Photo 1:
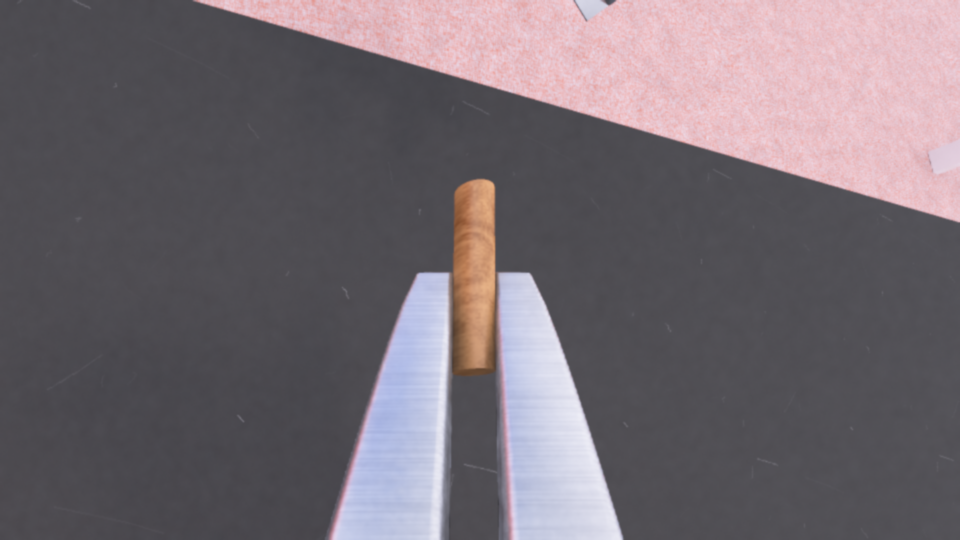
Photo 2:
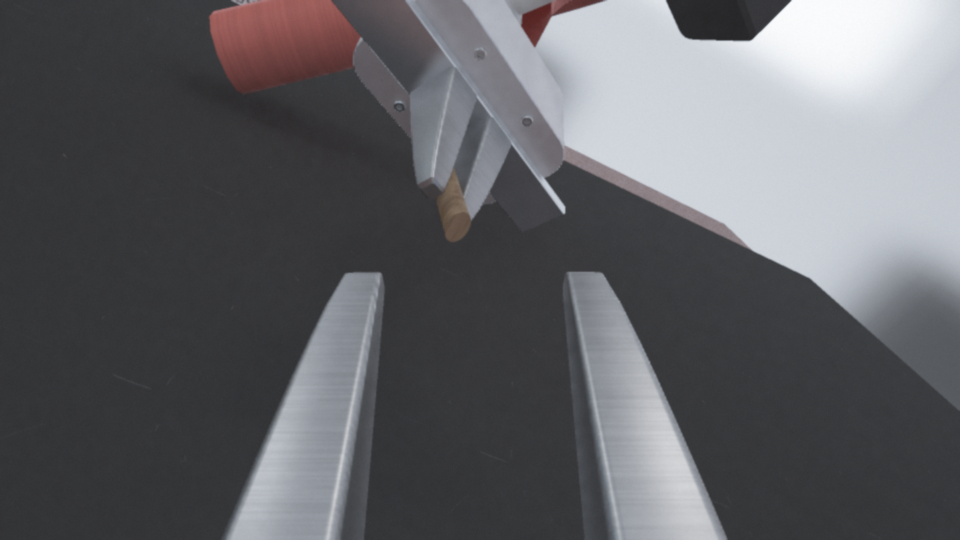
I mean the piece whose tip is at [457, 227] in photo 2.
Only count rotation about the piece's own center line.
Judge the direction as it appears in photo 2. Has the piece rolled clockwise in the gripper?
No
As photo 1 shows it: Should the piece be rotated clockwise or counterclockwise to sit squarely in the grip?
Counterclockwise
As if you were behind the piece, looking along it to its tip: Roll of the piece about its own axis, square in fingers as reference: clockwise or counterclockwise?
Clockwise
